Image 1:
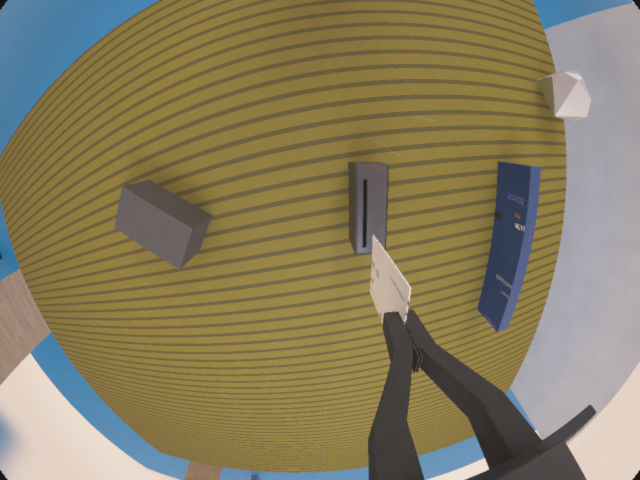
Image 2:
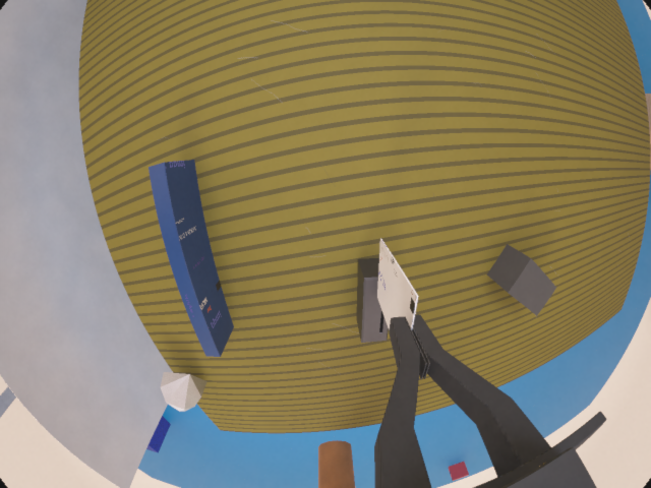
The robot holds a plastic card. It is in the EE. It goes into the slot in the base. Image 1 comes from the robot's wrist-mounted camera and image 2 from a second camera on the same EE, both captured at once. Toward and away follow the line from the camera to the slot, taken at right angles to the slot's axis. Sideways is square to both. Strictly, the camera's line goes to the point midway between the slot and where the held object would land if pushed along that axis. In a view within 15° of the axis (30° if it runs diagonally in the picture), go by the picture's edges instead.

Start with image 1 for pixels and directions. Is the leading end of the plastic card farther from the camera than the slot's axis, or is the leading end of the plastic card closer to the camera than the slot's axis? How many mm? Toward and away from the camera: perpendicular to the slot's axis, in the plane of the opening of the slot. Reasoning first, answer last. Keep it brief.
Image 1: tip at x=372, y=264, slot at x=365, y=214
Image 2: tip at x=379, y=268, slot at x=383, y=309
Let g be the gap along the axis, d the offset away from image 1's camera, and s the offset to the right in image 1
s ≈ -15.9 mm
In image 1 it looks 37.0 mm out along the axis: 0.31 g + 0.94 d + 0.13 s = 37.0
In image 2 it looks -33.0 mm out along the axis: 0.61 g - 0.78 d + 0.13 s = -33.0
Solving: g = 1.7 mm, d = 41.0 mm
=> 41.0 mm farther

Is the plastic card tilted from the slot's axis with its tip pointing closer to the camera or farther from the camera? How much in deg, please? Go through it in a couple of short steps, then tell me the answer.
If it were straight, the plastic card would be seen about 29° from end-on
It's seen about 28° from end-on
Its back end leans 29 - 28 = 1° closer to the camera, so its tip points farther from the camera
=> 1° farther

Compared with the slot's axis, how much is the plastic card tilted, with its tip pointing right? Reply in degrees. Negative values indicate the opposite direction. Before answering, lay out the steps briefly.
Tip at x=372, y=264
50 mm back along its center line: x=387, y=296
If it were straight, that would be at x=387, y=296
The difference has a component of 0.7 px right
At about 1.49 px/mm, that's 0.7 / 1.49 = 0.5 mm
Its back end leans asin(0.5 / 50) = 1° that way, so its tip points left
=> -1

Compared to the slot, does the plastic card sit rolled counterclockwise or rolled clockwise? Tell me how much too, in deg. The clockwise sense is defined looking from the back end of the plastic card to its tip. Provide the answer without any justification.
0°
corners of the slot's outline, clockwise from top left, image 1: x=363, y=179, x=366, y=179, x=366, y=247, x=362, y=247
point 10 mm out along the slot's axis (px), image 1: x=367, y=218
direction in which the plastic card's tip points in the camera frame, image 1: [-0.02, -0.33, 0.94]
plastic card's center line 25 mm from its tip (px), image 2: x=386, y=283
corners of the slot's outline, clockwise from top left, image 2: x=384, y=283, x=387, y=283, x=382, y=332, x=379, y=333
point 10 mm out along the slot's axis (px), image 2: x=385, y=316
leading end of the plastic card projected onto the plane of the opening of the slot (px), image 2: x=378, y=268
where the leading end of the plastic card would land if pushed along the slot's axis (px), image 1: x=371, y=264
